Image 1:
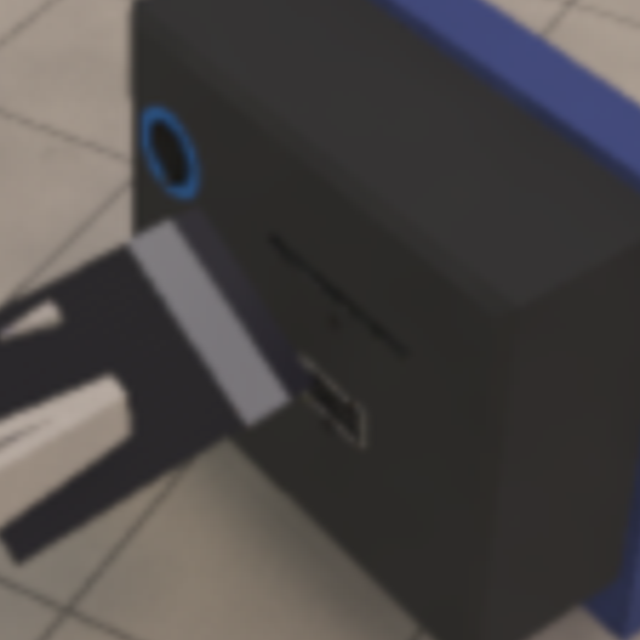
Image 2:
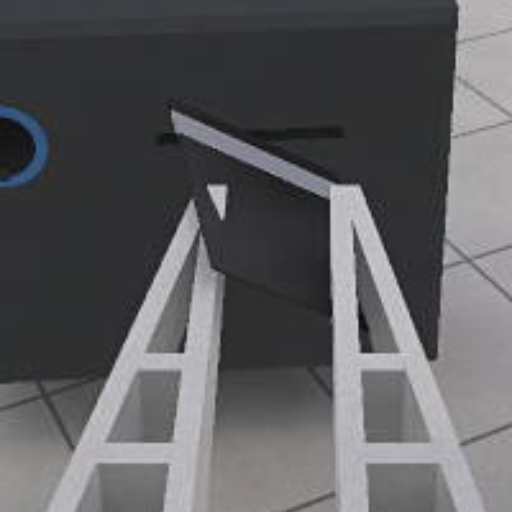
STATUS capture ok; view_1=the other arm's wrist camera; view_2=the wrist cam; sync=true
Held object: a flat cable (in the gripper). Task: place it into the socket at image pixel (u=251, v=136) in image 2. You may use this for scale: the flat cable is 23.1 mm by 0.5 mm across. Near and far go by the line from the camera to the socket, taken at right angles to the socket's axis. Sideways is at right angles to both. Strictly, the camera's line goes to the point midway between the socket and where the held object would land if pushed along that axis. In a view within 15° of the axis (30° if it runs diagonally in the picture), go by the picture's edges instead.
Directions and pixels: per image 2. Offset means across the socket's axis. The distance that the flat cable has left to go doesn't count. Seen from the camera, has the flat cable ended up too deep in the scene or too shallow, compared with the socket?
Too shallow
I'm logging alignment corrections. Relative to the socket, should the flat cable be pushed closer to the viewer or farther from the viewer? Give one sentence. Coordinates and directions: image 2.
It should be pushed farther from the viewer.
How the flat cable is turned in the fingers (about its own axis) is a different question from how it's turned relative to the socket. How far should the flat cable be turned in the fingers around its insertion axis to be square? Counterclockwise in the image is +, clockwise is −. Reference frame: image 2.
31°
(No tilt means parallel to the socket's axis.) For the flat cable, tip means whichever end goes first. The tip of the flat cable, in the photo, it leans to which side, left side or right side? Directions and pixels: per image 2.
left
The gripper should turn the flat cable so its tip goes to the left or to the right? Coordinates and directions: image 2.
So the tip goes to the right.
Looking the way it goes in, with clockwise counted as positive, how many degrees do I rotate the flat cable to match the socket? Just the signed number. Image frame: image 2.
-31
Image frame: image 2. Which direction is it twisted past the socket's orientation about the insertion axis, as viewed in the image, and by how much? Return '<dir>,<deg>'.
clockwise,31
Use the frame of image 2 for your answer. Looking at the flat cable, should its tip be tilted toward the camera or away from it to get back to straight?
toward
